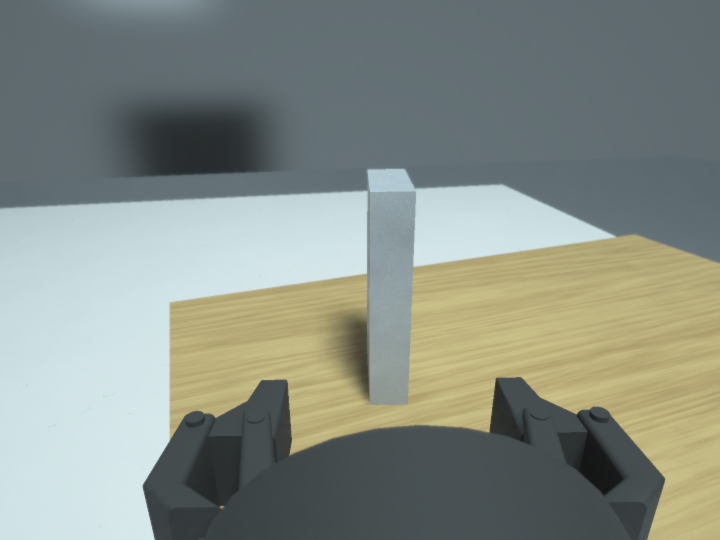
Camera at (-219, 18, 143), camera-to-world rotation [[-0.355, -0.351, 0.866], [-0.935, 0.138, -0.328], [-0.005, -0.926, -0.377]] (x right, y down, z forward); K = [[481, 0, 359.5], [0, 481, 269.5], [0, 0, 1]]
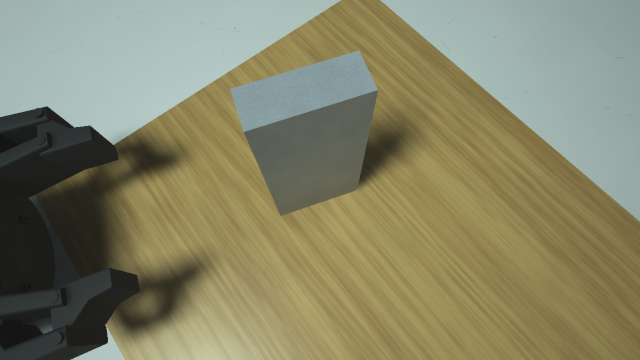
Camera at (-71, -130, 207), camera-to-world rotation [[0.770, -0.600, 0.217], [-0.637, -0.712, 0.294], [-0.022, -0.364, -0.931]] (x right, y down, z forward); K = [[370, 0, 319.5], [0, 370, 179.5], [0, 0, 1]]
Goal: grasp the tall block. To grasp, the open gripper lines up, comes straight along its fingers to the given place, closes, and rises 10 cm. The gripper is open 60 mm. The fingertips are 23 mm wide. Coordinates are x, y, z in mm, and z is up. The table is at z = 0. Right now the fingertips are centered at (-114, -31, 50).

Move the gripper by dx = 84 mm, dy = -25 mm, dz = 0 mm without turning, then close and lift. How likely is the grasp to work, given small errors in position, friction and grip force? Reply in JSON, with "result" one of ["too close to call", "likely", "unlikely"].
{"result": "likely"}
